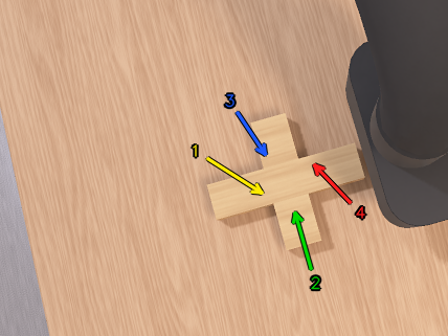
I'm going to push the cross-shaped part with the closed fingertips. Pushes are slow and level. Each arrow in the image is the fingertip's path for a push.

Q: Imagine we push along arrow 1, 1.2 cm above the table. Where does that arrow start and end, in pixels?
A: From (208, 158) to (261, 192)

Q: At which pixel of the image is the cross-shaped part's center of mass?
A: (286, 182)

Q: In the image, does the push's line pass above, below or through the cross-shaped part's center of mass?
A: Below it

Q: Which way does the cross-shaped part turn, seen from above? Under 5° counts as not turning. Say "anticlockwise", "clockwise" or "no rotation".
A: anticlockwise
